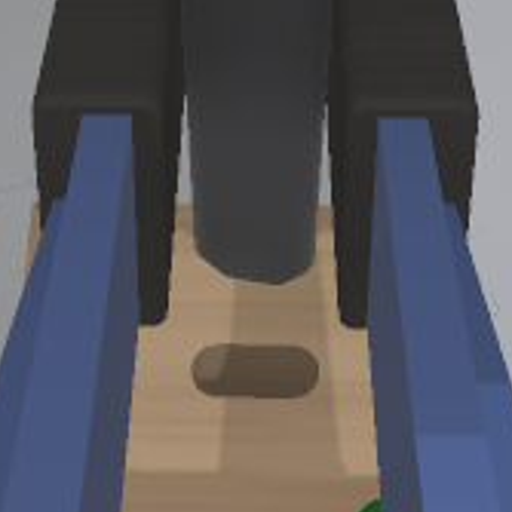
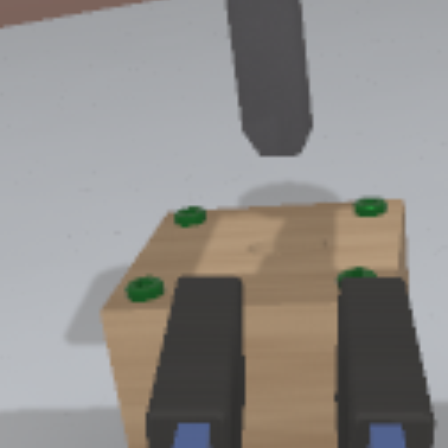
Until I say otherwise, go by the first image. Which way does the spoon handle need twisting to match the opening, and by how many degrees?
Counterclockwise, 10°
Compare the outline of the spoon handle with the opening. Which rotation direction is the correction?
Counterclockwise
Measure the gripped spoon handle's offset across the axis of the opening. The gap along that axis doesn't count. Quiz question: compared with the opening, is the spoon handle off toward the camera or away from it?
Away from it
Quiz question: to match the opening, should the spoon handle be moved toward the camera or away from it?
Toward it
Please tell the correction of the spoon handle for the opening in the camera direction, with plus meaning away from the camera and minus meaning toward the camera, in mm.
-4.0 mm
